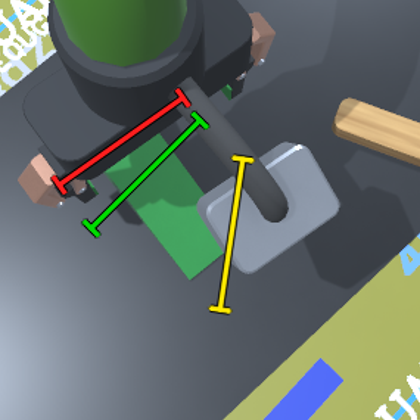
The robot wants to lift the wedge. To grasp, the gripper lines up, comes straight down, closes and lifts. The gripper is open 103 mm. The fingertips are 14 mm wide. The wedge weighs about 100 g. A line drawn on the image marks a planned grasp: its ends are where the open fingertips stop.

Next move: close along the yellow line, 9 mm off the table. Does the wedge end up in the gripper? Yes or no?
No
